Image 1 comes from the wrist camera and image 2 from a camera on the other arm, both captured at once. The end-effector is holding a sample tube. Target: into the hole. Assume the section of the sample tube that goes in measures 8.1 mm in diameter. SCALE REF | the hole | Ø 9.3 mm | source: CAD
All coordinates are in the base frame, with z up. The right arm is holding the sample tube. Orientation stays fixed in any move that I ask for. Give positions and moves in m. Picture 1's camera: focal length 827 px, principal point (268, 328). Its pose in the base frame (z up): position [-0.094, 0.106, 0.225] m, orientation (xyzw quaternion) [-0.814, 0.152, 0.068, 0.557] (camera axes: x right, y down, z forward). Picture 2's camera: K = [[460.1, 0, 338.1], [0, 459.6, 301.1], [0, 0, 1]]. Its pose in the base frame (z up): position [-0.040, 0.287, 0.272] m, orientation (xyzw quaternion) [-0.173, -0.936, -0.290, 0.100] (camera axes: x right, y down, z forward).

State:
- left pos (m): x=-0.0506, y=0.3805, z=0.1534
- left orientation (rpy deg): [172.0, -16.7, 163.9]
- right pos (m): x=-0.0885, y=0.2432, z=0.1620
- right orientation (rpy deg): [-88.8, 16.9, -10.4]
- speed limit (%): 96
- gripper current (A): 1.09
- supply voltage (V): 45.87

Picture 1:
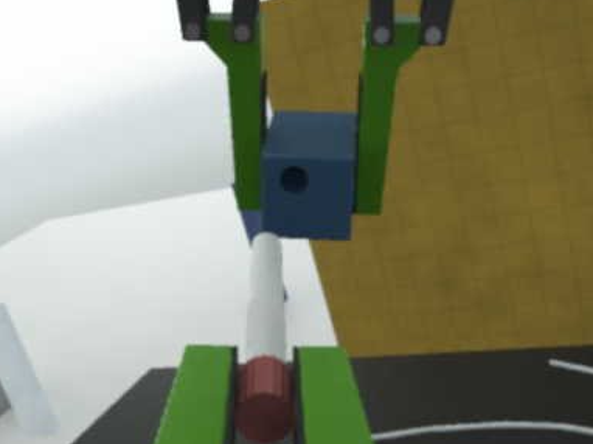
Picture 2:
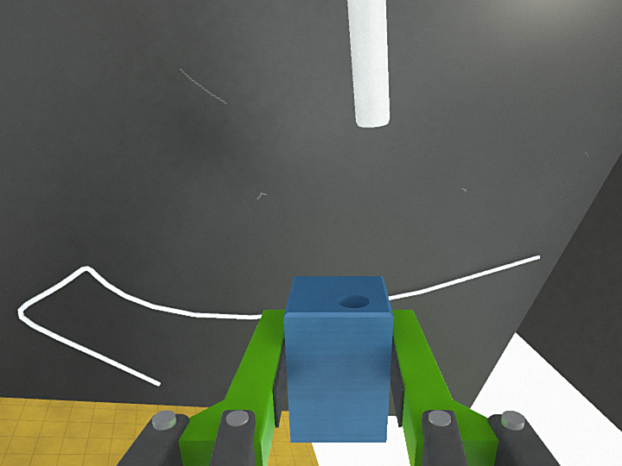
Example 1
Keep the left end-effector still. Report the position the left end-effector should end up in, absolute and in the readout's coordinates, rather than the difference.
x=-0.0506, y=0.3805, z=0.1534
